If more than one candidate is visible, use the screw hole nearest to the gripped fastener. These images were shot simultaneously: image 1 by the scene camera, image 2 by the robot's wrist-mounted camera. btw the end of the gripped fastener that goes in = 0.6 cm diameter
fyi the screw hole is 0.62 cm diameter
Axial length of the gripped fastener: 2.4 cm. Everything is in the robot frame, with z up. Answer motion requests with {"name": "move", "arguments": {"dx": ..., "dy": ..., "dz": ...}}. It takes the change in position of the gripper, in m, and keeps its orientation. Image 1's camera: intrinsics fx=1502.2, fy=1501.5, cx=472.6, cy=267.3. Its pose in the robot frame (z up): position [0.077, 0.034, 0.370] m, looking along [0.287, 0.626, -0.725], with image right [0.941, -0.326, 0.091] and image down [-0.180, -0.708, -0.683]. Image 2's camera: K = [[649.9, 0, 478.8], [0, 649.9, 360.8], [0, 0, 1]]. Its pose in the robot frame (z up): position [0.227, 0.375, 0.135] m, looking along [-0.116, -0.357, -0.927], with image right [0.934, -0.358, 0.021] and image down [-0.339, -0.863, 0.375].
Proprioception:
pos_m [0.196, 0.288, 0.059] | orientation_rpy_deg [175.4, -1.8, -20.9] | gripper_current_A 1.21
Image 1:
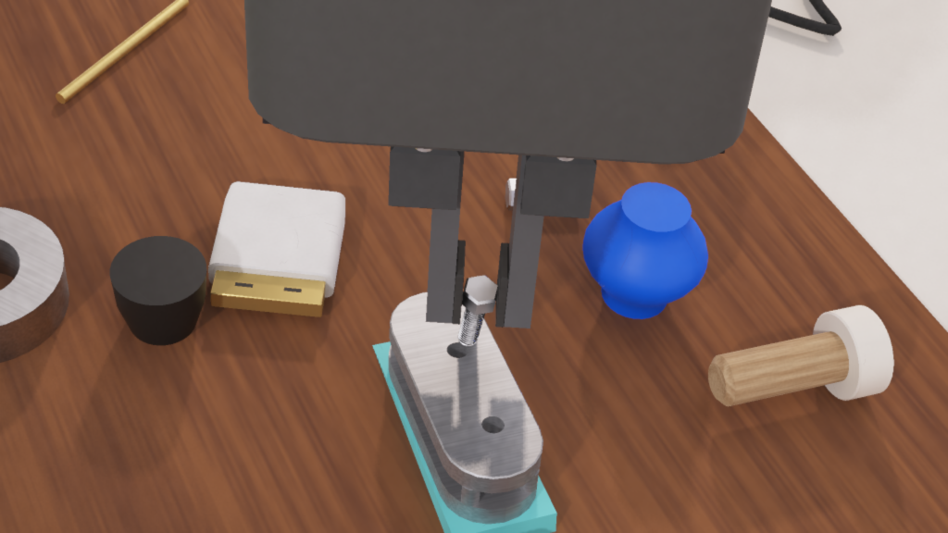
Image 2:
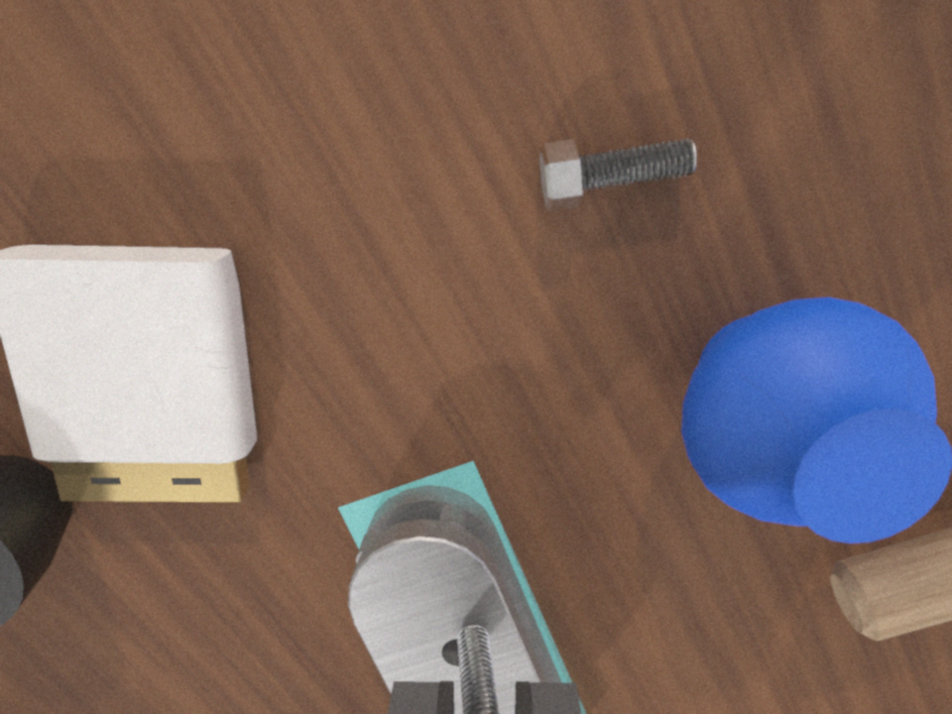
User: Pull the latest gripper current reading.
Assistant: 1.21 A
